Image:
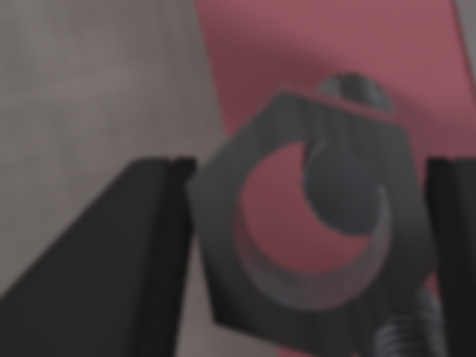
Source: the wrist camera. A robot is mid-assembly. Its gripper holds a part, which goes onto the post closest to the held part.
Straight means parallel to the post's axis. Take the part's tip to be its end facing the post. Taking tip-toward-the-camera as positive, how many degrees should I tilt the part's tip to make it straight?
11.1 degrees
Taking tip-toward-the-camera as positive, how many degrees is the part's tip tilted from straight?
-11.1 degrees
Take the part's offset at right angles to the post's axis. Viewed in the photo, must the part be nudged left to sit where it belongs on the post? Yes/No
No
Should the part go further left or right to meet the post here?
right
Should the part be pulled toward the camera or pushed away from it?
pushed
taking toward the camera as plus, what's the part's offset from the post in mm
+2 mm
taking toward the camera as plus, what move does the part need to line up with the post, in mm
-2 mm
